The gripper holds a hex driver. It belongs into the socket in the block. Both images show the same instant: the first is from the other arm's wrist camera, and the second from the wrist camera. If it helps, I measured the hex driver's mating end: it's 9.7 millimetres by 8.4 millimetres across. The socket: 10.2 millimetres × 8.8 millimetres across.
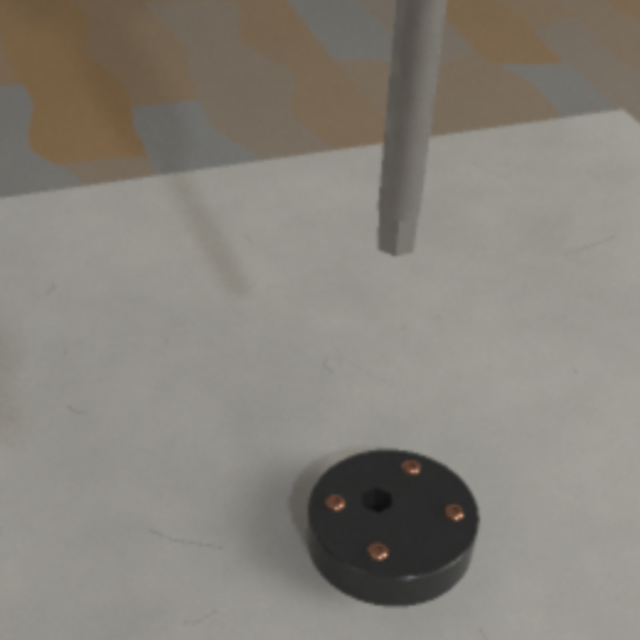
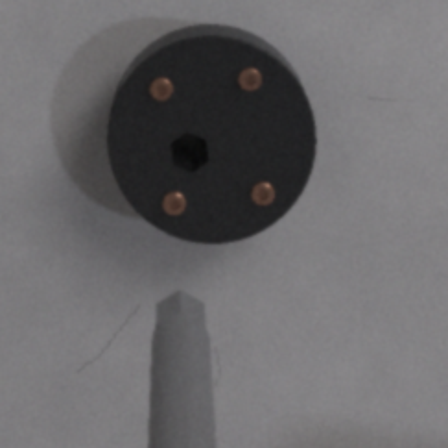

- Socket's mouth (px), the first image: (377, 500)
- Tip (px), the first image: (395, 246)
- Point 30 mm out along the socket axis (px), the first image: (385, 426)
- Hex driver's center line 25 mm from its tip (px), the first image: (405, 149)
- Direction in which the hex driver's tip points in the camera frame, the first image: [-0.12, 0.70, 0.71]
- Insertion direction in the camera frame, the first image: [-0.12, 0.70, 0.71]
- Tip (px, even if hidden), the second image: (180, 315)
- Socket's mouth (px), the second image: (189, 152)
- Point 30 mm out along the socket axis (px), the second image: (191, 195)
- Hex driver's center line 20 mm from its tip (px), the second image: (181, 371)
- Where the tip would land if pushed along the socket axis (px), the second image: (178, 158)
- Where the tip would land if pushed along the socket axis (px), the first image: (368, 495)
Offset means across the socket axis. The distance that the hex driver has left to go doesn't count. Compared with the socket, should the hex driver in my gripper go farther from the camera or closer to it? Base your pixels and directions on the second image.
It should go closer to the camera.
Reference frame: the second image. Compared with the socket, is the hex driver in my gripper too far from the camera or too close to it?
It's too far from the camera.
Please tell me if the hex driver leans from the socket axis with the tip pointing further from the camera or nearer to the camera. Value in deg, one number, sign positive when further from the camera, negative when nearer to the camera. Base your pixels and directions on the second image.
0
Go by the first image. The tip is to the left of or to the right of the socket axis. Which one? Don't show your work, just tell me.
Left
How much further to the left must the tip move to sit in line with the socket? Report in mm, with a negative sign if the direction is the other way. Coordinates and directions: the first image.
-2.6
